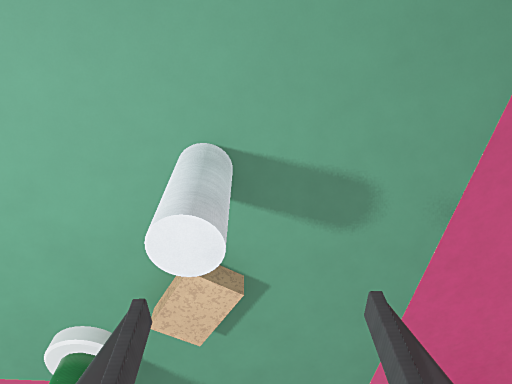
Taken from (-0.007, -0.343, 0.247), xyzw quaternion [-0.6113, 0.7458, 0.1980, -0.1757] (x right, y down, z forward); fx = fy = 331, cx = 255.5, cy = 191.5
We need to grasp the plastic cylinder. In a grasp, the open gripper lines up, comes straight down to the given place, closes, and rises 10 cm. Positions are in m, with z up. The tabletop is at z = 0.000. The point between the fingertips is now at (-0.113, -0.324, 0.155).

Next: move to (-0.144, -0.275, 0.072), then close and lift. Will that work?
No.

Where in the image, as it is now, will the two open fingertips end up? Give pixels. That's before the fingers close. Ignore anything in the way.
(128, 250) and (256, 246)
